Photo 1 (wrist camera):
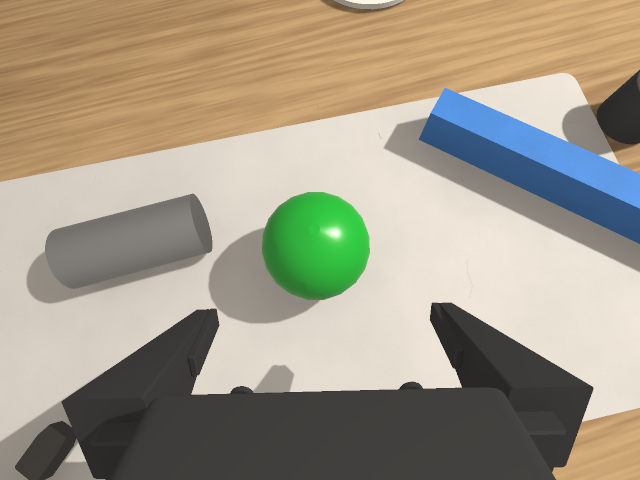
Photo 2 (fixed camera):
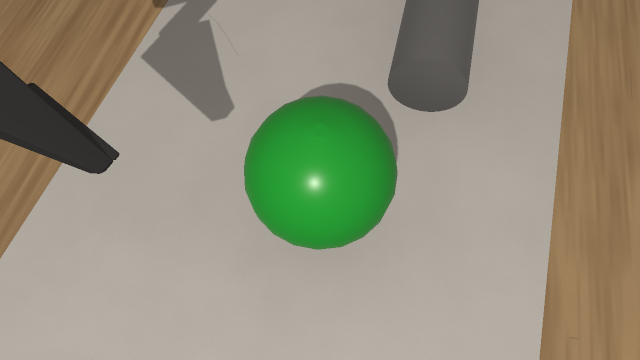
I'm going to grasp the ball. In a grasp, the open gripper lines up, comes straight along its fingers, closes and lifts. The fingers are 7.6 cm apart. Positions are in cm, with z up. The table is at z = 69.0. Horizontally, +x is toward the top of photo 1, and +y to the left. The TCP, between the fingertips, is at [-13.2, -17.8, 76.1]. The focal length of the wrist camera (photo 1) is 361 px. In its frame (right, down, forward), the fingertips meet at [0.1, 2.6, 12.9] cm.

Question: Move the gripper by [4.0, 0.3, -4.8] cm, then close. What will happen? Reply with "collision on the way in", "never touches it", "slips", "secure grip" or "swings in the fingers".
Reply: secure grip
